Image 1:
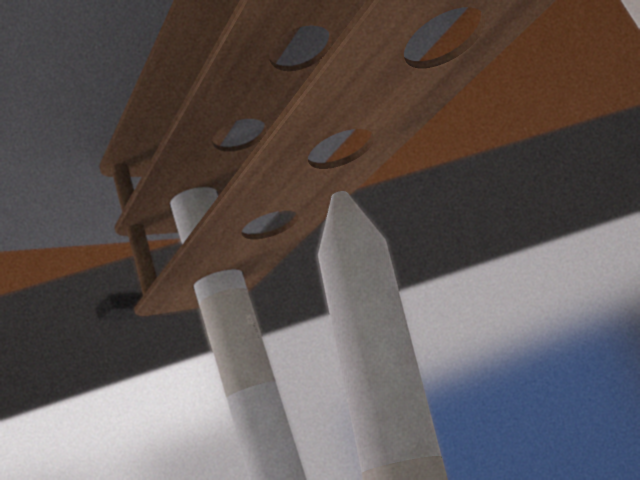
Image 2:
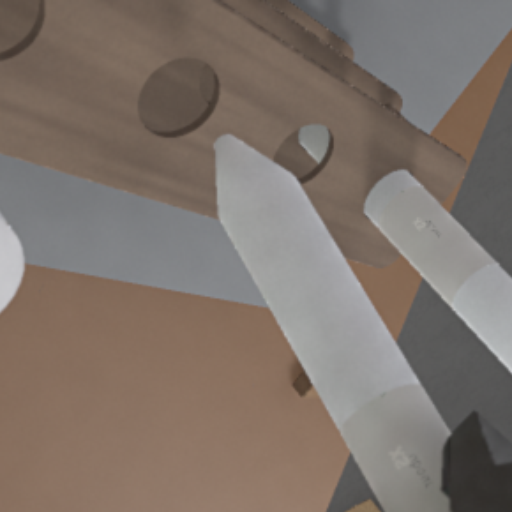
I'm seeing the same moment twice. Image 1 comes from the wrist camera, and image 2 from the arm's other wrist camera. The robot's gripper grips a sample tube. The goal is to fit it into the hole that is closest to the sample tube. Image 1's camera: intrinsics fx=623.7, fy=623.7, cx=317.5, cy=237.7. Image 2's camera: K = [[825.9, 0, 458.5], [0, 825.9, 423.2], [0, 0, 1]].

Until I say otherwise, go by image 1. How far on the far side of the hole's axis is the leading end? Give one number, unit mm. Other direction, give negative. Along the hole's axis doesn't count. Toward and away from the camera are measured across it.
2.8
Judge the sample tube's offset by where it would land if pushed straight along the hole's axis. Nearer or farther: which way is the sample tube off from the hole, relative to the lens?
Farther
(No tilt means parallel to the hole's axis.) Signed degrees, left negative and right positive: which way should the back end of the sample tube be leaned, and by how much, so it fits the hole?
+7°
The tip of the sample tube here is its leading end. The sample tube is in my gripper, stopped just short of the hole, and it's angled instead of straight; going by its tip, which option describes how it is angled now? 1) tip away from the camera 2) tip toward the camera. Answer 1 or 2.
1
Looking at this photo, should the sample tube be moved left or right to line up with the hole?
It should be moved right.
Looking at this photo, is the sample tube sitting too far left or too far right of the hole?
It's sitting too far left.
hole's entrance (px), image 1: (341, 149)
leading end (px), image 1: (339, 195)
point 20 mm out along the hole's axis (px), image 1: (377, 238)
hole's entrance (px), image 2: (179, 99)
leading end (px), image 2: (224, 142)
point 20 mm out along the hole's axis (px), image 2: (250, 179)
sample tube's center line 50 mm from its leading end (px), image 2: (377, 402)
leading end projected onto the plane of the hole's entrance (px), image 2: (198, 112)
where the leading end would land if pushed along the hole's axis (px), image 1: (326, 162)
